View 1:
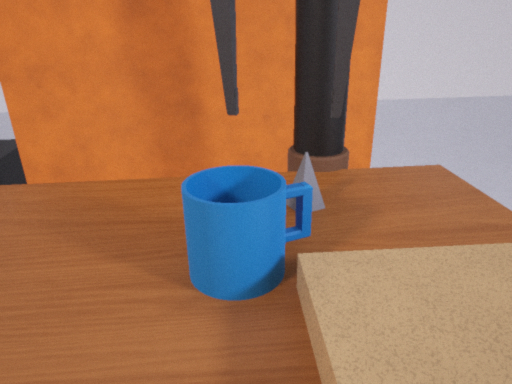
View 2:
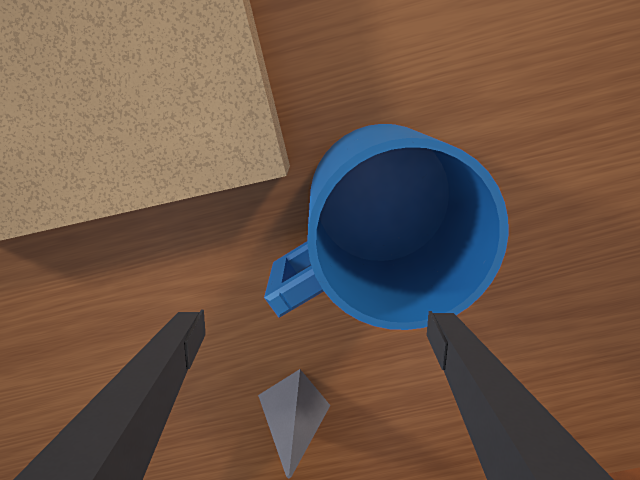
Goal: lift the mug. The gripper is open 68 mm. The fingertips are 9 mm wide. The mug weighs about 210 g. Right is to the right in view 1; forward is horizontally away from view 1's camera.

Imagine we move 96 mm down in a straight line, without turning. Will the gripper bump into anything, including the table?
No
